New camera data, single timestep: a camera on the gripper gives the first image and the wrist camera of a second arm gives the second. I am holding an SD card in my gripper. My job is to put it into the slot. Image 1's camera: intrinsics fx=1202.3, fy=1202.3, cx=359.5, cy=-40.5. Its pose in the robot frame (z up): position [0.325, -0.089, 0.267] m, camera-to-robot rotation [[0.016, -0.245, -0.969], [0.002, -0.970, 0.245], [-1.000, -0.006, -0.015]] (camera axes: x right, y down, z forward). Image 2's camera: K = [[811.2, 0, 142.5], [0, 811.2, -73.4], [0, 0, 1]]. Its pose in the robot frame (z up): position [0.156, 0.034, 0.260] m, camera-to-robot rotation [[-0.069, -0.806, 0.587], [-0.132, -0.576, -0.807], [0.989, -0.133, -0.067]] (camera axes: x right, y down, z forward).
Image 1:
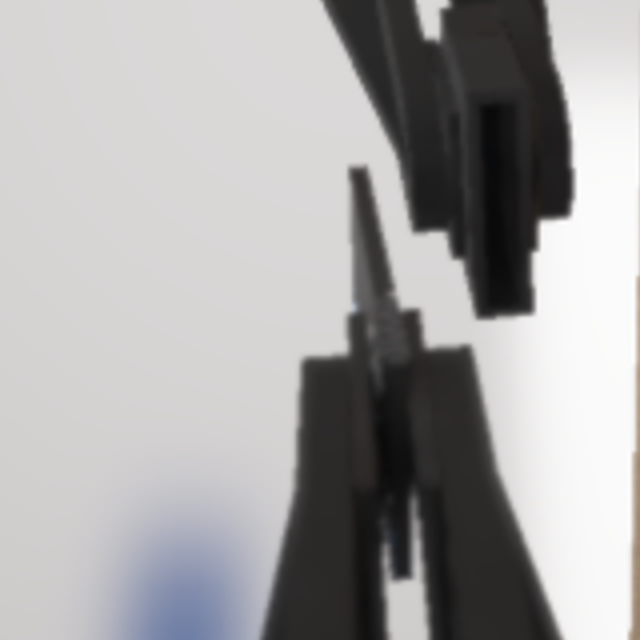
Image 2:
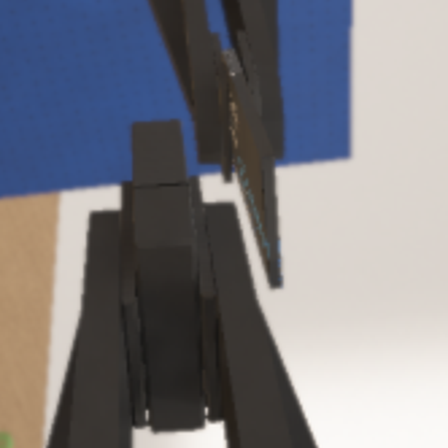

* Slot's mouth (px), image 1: (501, 208)
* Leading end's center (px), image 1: (360, 260)
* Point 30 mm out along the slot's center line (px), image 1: (559, 397)
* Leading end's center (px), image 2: (272, 225)
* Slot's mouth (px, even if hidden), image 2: (162, 207)
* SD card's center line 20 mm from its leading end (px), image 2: (245, 145)
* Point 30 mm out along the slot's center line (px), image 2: (154, 96)
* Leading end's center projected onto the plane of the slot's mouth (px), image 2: (272, 226)
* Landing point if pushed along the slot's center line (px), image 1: (360, 259)
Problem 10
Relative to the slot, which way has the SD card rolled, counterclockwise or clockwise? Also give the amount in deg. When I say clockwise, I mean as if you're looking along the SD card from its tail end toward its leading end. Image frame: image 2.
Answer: Clockwise, 3 degrees
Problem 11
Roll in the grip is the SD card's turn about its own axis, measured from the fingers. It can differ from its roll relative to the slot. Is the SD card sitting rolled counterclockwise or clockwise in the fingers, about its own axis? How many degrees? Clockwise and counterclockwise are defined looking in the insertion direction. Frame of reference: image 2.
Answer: Clockwise, 3 degrees
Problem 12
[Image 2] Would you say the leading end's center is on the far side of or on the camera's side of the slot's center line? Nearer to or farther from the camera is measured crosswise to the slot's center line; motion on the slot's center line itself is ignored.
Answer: Far side
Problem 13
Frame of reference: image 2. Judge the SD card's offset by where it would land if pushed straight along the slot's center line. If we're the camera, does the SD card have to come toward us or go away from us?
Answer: toward us
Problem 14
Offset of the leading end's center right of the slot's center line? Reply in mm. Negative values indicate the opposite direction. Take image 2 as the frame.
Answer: 15
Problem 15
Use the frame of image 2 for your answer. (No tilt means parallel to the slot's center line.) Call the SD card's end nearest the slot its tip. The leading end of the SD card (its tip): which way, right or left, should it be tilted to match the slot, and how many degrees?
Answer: Left, 3°
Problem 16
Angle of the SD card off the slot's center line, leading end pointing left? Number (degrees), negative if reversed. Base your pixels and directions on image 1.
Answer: 3
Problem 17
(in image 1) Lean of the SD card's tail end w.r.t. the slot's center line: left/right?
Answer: Right
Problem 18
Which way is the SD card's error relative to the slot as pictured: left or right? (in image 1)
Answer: Left
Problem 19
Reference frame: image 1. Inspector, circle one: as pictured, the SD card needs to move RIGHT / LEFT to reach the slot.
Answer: Right
